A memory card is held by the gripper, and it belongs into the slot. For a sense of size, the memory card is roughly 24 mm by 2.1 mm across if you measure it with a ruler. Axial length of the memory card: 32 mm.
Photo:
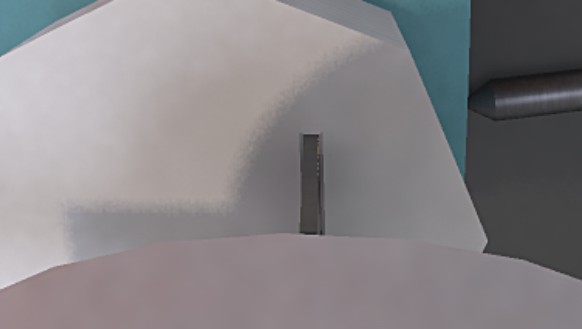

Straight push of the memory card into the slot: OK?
Yes. It's lined up and straight, so guide it straight in.

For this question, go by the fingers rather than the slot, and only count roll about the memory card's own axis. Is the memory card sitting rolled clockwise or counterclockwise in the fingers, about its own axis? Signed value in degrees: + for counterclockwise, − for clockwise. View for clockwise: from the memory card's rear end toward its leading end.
0.0
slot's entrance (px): [313, 204]
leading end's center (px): [313, 204]
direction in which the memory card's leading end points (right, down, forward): [-0.05, -0.26, 0.97]
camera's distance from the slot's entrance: 12.1 cm
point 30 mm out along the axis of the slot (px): [311, 307]
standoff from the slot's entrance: 0 mm
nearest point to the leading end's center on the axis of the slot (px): [313, 205]
